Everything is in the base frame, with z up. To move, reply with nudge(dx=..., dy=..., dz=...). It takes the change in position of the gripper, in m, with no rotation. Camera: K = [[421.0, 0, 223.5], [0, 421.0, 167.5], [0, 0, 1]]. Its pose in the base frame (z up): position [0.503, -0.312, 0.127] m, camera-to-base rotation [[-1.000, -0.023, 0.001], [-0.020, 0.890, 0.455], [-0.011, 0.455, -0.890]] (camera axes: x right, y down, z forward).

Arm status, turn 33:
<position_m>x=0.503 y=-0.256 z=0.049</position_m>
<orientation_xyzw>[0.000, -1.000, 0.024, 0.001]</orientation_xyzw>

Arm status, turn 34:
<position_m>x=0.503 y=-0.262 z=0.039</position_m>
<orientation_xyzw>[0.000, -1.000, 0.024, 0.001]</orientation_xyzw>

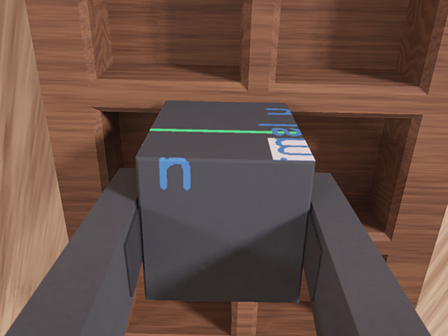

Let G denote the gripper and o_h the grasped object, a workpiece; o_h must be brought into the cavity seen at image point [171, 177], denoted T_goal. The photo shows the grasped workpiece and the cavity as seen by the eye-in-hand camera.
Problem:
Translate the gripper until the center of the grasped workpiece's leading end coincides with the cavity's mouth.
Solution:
nudge(dx=0.016, dy=0.009, dz=-0.003)
